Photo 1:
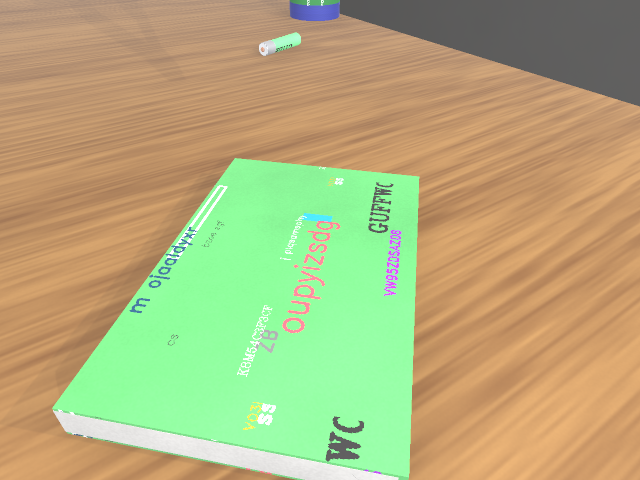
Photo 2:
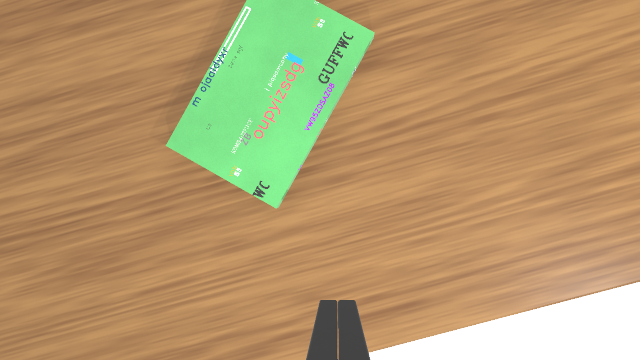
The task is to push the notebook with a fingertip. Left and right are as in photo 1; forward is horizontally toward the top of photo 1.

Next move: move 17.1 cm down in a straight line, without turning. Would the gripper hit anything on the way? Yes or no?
Yes
